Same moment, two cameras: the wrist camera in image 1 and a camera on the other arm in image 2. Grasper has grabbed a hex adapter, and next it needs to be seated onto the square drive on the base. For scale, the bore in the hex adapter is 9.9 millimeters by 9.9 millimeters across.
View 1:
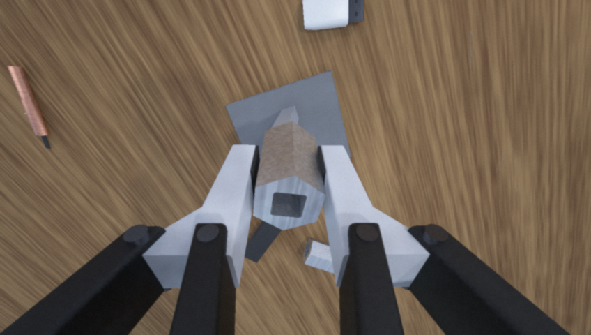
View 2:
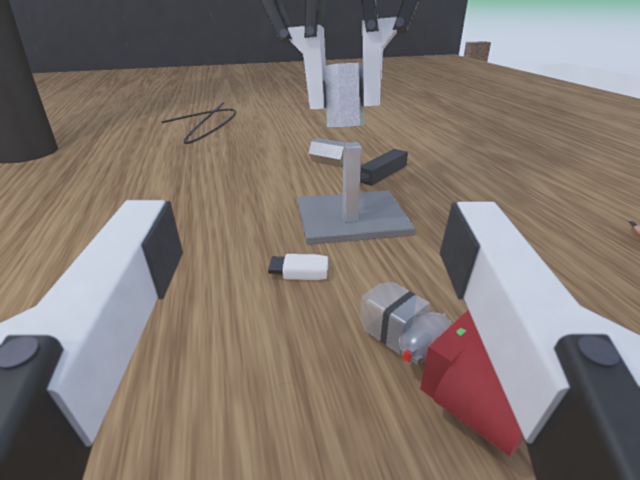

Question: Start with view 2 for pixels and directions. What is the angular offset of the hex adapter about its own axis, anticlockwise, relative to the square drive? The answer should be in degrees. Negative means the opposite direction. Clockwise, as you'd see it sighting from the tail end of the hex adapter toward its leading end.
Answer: -27

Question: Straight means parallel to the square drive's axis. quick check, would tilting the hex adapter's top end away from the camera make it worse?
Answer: yes

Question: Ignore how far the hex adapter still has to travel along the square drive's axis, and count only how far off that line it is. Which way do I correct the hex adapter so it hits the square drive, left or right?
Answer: right

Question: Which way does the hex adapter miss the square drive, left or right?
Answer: left

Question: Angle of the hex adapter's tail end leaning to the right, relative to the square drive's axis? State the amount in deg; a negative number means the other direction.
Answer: -4
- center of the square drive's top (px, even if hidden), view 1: (281, 138)
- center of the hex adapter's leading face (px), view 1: (288, 145)
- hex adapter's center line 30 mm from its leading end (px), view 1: (288, 195)
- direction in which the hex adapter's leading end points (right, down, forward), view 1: [-0.01, -0.60, 0.80]
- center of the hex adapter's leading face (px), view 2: (345, 125)
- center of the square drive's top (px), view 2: (352, 144)
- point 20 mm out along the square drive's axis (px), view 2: (353, 112)
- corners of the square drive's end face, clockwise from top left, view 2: (345, 142), (357, 142), (360, 146), (347, 146)
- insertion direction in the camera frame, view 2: [0.01, 0.85, 0.53]
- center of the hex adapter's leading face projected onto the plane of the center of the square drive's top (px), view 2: (345, 144)
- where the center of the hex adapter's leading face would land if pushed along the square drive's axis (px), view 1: (290, 137)

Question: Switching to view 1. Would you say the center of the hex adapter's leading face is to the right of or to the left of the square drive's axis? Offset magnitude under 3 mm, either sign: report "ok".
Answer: right

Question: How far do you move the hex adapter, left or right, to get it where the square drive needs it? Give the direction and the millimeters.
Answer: 4 mm left
